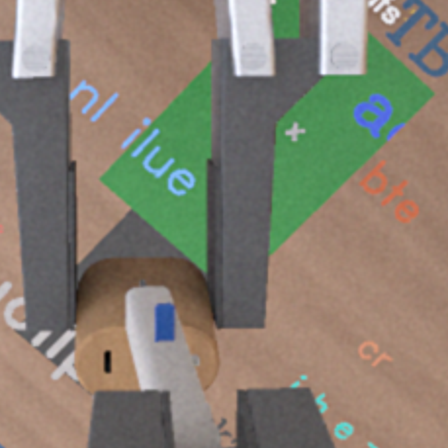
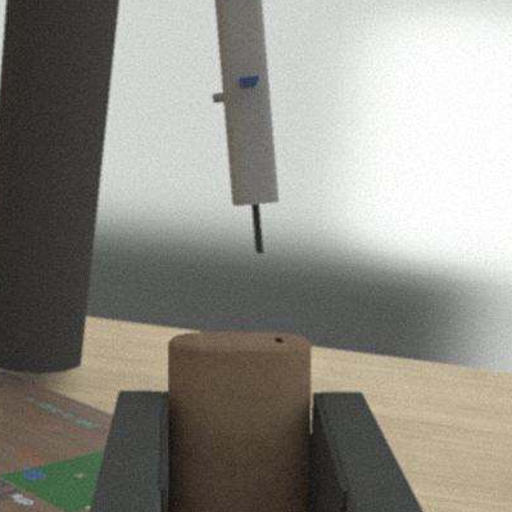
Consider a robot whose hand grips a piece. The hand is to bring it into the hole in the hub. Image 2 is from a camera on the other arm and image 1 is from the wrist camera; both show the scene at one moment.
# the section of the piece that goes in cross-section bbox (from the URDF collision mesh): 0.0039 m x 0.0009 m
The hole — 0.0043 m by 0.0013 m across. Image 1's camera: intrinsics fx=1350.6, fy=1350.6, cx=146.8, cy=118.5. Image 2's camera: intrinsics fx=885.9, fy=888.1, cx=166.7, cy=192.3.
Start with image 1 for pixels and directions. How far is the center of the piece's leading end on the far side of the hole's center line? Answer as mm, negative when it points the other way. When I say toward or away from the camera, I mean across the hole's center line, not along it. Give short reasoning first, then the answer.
Image 1: leading end at (142, 291), hole at (107, 361)
Image 2: leading end at (259, 252), hole at (278, 340)
Let g be the gap along the axis, d the offset away from image 1's camera, and s the offset to the right in image 1
s ≈ 5.7 mm
In image 1 it looks -10.0 mm out along the axis: 0.46 g + 0.89 d - 0.02 s = -10.0
In image 2 it looks 12.2 mm out along the axis: 0.98 g + 0.19 d - 0.03 s = 12.2
Solving: g = 16.4 mm, d = -19.6 mm
So: -19.6
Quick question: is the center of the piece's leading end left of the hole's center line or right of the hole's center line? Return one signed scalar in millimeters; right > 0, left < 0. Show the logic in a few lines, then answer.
Leading end at (142, 291), hole at (107, 361)
Gap along the axis ≈ 16.5 mm
Pushed straight in, it lands at (139, 247)
Its miss has a component of 35.7 px right
Scale that way ≈ 6.31 px/mm
Offset = 35.7 / 6.31 = 5.7 mm
So: +5.7
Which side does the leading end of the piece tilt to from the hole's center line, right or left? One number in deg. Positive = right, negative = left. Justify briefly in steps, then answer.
Leading end at (142, 291)
30 mm back along its center line: (171, 391)
If it were straight, that would be at (149, 392)
The difference has a component of 21.9 px right
At about 8.08 px/mm, that's 21.9 / 8.08 = 2.7 mm
Its rear end leans asin(2.7 / 30) = 5° that way, so its leading end points left
So: -5
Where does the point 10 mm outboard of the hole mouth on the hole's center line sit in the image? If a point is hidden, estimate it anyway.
(108, 392)
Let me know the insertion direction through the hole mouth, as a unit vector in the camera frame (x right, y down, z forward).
[-0.03, -0.29, 0.96]
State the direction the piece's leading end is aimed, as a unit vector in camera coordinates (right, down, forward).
[-0.12, -0.29, 0.95]
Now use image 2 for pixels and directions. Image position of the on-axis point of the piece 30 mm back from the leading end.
(241, 39)
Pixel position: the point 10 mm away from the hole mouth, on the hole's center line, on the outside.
(279, 279)
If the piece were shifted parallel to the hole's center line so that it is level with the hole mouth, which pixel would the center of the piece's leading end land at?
(258, 367)
